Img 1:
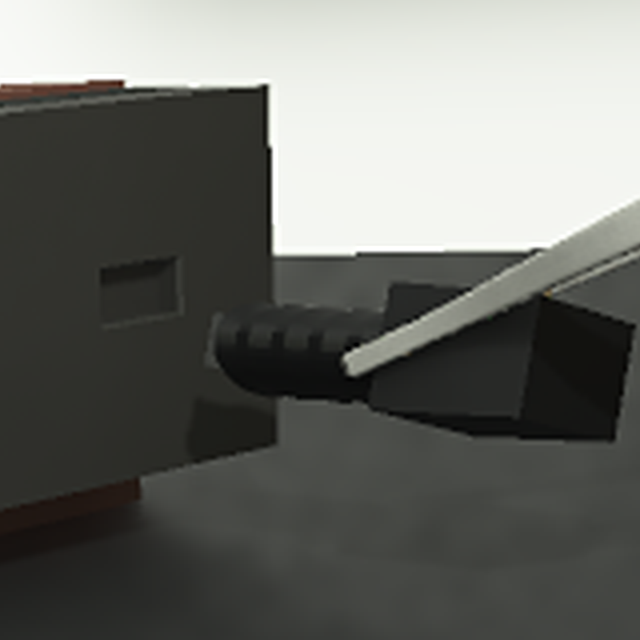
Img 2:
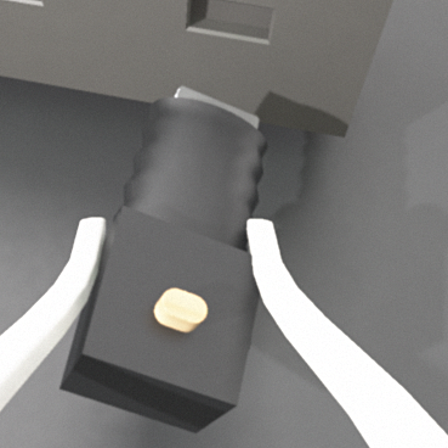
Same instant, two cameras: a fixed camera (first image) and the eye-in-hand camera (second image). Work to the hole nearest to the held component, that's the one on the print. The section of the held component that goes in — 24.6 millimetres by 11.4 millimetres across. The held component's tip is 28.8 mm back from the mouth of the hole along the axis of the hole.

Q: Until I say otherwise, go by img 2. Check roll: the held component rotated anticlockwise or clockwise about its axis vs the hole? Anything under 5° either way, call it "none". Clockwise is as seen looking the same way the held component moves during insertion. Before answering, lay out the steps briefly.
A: Across its tip, its midline runs from [175, 97] to [249, 128]
Matched to the hole, that would run from [173, 106] to [252, 120]
So it's rolled about 17° clockwise
Answer: Clockwise

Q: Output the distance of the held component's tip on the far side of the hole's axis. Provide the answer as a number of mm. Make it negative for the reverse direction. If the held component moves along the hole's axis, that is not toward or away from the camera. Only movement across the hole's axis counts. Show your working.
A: Img 2: tip at [213, 113], hole at [229, 19]
Img 1: tip at [244, 349], hole at [142, 292]
Let g be the gap along the axis, d the offset away from img 2's camera, and s the offset to the right in img 2
s ≈ 1.8 mm
In img 2 it looks 26.6 mm out along the axis: 0.61 g + 0.79 d - 0.01 s = 26.6
In img 1 it looks 11.2 mm across the axis (down is positive): 1.0 d - 0.05 s = 11.2
Solving: g = 29.0 mm, d = 11.3 mm
Answer: 11.3

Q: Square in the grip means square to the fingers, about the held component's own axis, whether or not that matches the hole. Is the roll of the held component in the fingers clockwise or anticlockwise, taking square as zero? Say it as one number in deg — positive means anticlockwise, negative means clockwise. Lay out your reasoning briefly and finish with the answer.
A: Across its tip, its midline runs from [175, 97] to [249, 128]
Square in the fingers, that would run from [173, 106] to [252, 119]
So it's rolled about 19° clockwise
Answer: -19

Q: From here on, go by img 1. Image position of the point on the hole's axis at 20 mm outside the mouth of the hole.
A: [209, 295]

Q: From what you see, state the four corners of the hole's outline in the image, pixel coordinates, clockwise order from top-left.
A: [102, 272], [178, 259], [180, 311], [104, 325]

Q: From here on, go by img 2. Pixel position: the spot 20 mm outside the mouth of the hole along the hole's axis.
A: [218, 62]

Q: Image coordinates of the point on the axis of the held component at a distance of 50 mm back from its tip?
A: [177, 258]

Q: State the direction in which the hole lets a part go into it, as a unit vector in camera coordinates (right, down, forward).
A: [0.19, -0.76, 0.62]

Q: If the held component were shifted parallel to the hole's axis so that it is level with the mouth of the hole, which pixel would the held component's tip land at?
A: [228, 49]

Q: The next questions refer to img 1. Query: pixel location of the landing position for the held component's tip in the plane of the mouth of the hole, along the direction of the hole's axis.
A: [146, 342]

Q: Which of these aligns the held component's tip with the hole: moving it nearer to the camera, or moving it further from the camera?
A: Nearer

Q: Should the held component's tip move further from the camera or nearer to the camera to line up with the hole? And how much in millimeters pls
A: Nearer, 2.6 mm
